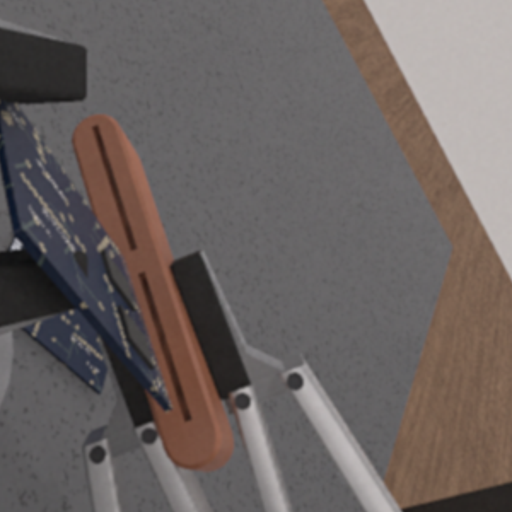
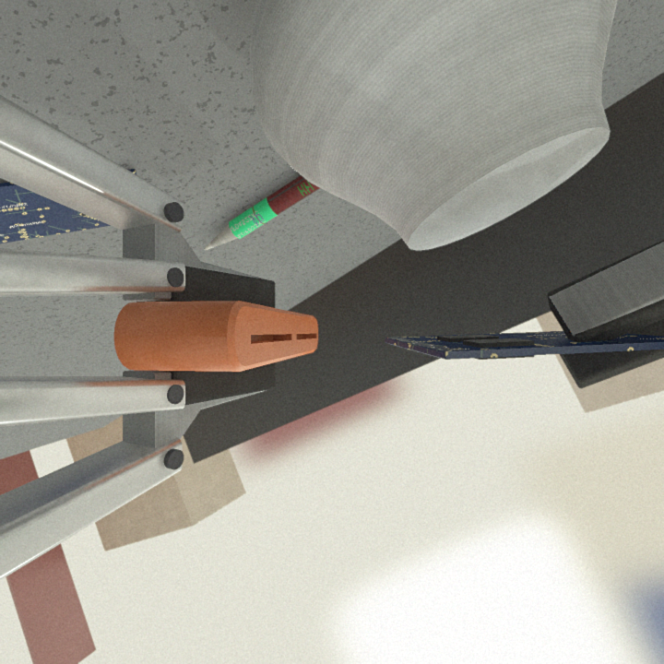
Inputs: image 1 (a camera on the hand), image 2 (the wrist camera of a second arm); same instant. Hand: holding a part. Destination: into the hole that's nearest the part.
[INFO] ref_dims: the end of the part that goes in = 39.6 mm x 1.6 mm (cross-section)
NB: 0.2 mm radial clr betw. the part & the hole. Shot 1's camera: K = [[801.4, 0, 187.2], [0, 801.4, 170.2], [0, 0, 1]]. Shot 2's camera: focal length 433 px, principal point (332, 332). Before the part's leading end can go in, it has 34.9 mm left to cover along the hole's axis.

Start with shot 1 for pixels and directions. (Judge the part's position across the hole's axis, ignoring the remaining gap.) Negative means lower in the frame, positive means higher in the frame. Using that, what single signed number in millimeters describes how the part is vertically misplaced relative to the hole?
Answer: -3 mm
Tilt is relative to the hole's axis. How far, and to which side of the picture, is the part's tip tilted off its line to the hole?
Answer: 8° to the right
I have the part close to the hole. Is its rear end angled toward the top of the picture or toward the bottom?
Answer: Top
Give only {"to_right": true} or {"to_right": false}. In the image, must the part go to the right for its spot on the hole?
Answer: {"to_right": false}
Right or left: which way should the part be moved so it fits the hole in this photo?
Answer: left
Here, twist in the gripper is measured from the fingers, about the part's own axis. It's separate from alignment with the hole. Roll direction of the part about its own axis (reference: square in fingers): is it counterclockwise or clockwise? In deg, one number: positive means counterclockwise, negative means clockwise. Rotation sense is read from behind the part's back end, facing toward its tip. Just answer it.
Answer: 32
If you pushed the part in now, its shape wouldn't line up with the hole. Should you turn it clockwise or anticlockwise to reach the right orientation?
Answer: Turn it clockwise.
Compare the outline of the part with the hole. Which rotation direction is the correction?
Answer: Clockwise
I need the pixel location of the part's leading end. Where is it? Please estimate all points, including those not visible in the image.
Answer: (143, 329)
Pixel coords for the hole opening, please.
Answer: (163, 343)
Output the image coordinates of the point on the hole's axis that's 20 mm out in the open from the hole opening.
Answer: (145, 329)
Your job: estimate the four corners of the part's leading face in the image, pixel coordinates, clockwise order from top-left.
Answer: (118, 261), (124, 258), (173, 409), (165, 412)
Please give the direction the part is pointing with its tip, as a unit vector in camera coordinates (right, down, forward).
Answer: [0.30, 0.60, 0.74]
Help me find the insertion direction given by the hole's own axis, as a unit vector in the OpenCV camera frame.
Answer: [0.18, 0.36, 0.91]
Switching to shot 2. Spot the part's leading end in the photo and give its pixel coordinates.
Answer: (409, 346)
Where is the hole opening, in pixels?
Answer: (274, 338)
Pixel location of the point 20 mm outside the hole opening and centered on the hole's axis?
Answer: (350, 338)
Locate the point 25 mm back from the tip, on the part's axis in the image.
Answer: (502, 342)
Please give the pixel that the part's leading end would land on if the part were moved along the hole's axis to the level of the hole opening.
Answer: (271, 345)
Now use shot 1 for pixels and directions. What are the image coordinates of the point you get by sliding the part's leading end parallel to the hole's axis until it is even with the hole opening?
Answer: (175, 354)
